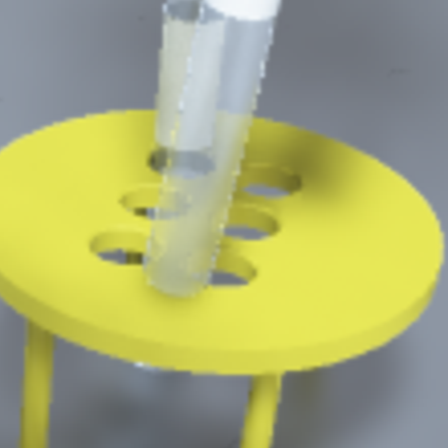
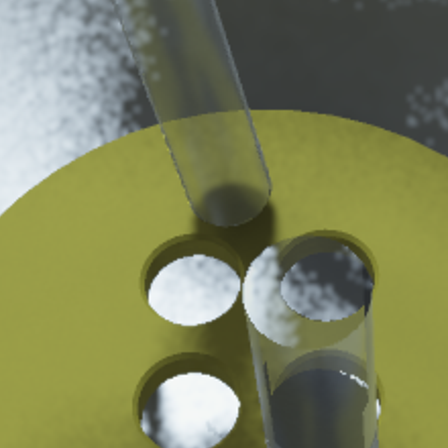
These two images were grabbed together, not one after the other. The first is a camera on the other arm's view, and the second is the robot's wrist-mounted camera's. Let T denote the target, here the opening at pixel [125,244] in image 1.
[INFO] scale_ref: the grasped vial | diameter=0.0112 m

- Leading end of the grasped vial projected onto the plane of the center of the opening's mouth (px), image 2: (233, 205)
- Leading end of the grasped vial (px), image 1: (175, 277)
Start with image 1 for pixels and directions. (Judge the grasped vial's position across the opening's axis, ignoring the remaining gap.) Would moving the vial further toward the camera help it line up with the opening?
No
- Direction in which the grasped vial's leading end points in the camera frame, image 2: [0.22, 0.68, 0.70]
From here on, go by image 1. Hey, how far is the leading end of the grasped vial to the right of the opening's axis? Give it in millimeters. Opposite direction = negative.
+9
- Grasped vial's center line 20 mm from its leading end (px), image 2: (197, 98)
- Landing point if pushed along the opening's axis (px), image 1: (173, 290)
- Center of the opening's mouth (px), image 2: (325, 275)
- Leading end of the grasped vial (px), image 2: (231, 194)
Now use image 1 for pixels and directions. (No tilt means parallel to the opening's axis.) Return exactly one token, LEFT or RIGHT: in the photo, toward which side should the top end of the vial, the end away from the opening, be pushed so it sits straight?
LEFT
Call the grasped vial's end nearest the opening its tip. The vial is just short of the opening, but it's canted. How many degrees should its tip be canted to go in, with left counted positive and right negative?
-6°
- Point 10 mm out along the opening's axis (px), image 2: (322, 234)
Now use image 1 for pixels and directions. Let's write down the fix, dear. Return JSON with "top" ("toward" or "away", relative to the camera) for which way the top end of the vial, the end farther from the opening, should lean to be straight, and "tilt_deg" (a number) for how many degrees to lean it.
{"top": "away", "tilt_deg": 5}
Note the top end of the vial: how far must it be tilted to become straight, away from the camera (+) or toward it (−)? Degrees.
5°
